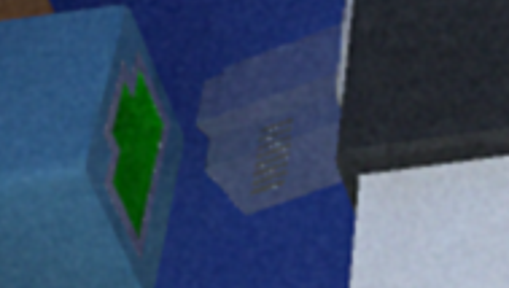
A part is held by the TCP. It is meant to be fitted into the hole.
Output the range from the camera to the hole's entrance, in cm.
14.8 cm
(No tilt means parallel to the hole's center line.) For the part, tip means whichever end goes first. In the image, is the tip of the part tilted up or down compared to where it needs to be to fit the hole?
down
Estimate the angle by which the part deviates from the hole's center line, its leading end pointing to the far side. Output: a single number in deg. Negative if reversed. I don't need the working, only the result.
12
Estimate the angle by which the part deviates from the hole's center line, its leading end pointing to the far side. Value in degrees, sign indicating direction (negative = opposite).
12
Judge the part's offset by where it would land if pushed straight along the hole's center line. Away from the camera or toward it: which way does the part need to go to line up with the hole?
toward
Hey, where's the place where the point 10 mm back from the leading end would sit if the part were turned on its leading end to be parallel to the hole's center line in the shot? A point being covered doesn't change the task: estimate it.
[341, 127]
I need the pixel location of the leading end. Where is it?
[231, 141]
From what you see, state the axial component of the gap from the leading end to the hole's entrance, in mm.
6.2
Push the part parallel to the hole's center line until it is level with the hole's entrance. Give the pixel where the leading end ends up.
[164, 149]
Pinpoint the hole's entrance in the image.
[138, 152]
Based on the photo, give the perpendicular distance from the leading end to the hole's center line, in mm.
6.8
